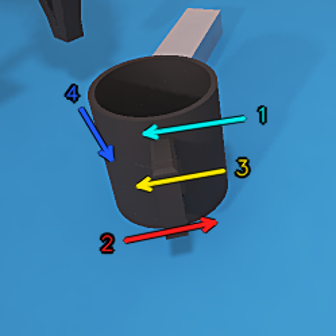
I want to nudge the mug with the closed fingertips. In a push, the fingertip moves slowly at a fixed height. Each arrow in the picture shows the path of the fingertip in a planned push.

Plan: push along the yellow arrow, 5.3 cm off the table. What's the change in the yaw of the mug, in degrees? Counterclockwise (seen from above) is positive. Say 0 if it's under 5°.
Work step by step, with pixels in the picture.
The push goes from [223, 170] to [138, 185].
In the picture, it goes mostly left.
The center of mass is at [166, 153]. Projected to the push's height, it's at [161, 128].
The push's line passes below the center of mass.
Pushing left, below the center of mass, turns it clockwise.
Answer: -30
